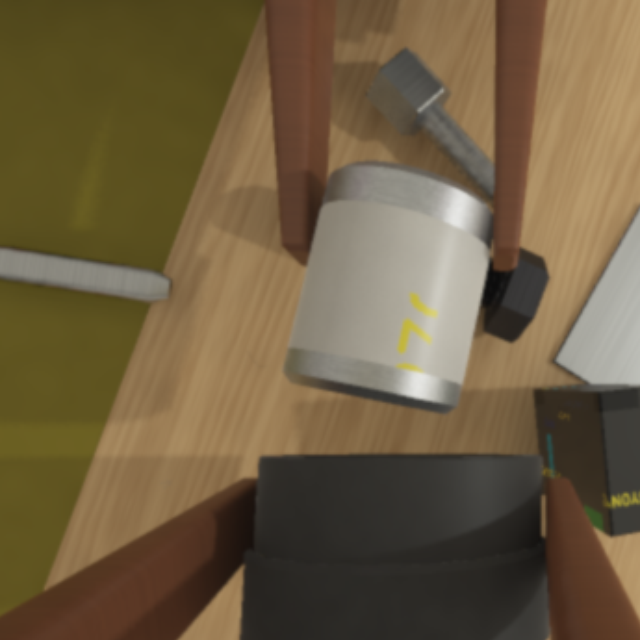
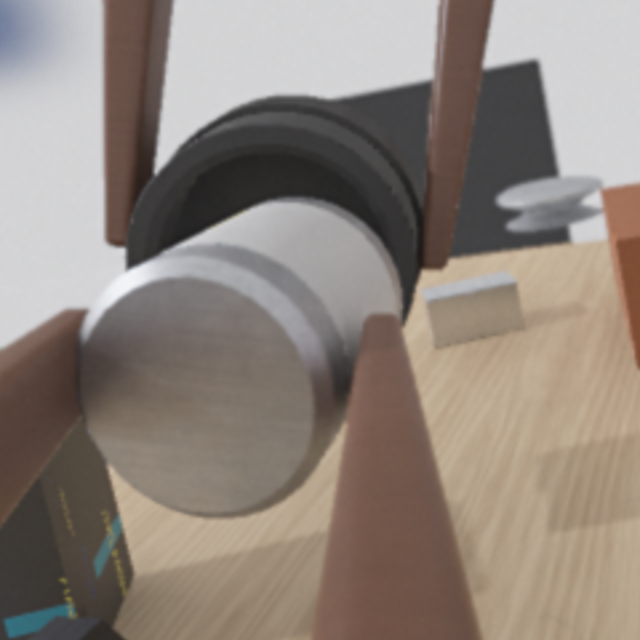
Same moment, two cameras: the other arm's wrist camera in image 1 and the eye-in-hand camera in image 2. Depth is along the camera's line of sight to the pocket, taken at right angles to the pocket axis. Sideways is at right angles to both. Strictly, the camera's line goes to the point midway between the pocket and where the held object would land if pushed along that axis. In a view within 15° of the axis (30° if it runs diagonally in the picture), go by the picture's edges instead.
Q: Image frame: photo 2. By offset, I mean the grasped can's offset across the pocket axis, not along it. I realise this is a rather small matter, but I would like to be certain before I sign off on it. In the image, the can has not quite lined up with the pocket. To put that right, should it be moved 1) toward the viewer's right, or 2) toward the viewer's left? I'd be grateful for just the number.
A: 2
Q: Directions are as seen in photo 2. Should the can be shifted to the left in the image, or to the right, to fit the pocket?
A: It should be shifted to the left.
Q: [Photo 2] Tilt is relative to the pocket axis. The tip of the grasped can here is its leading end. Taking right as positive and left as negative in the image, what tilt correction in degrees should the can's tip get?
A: -11°
